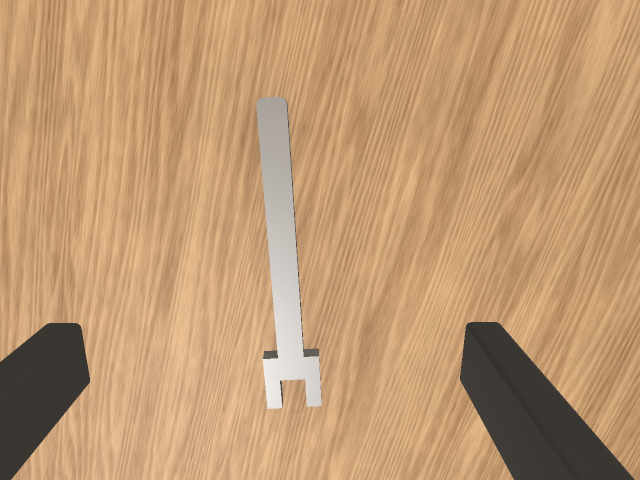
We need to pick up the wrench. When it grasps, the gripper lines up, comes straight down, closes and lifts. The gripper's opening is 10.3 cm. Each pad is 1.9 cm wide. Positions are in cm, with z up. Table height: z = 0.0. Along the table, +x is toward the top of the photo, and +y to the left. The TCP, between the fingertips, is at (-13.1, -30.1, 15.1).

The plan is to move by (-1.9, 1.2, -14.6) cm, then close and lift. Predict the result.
It's held firmly, and lifts cleanly.

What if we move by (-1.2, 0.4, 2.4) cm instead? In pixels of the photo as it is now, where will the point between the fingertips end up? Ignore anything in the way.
(253, 453)

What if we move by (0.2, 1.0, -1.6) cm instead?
(247, 317)
